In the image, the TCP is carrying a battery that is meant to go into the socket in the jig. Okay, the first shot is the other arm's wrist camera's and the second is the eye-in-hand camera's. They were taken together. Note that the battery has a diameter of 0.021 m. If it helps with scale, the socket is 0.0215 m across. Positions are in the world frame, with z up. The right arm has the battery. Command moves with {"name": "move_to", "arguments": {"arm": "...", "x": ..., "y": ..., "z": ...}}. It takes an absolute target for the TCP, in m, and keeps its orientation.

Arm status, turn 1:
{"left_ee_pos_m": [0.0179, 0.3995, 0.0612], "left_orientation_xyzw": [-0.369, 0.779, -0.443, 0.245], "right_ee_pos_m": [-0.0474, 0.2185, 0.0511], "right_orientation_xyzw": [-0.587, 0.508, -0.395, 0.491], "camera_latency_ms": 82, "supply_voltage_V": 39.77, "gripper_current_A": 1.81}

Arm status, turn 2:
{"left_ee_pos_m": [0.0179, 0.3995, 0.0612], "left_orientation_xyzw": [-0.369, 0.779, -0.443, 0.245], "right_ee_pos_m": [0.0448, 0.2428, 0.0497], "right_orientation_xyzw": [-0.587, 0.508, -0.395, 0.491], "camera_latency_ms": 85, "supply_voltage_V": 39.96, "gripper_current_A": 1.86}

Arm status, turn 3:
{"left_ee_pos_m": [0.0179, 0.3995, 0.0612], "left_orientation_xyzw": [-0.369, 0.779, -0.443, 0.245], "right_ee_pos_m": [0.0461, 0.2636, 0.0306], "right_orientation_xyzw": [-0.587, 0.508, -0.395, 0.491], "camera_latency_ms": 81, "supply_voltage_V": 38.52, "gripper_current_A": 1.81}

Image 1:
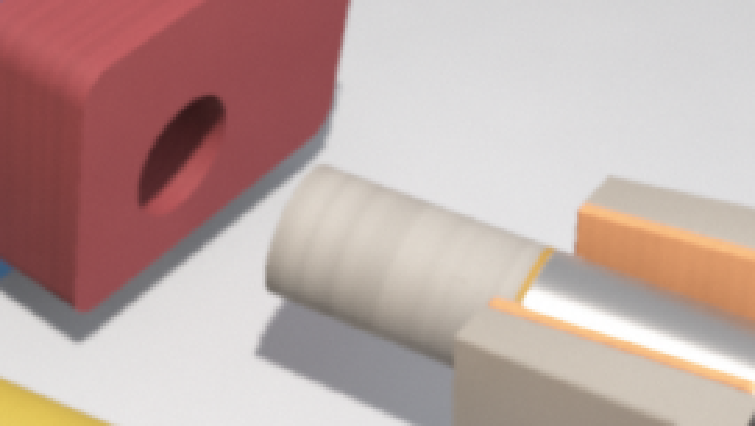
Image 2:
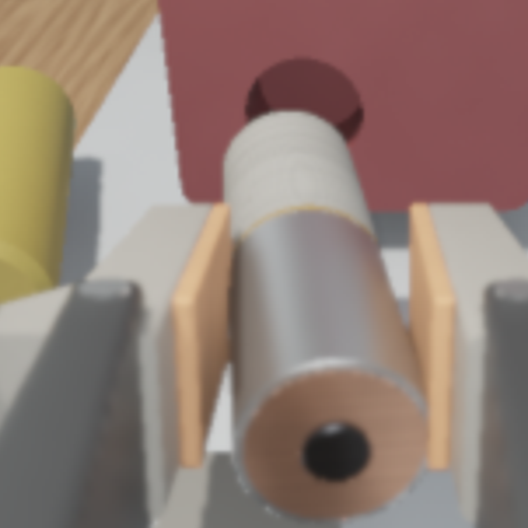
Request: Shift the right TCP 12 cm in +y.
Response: {"name": "move_to", "arguments": {"arm": "right", "x": 0.0461, "y": 0.3836, "z": 0.0306}}
